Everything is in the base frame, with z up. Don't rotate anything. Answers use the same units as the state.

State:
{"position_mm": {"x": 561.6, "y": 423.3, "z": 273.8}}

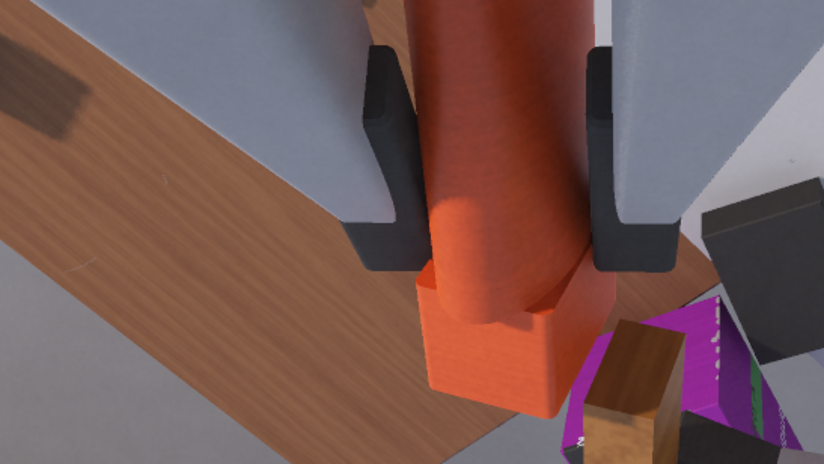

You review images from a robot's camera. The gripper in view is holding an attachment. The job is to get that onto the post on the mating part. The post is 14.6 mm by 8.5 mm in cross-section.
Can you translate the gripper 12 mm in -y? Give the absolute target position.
{"x": 561.6, "y": 411.3, "z": 273.8}
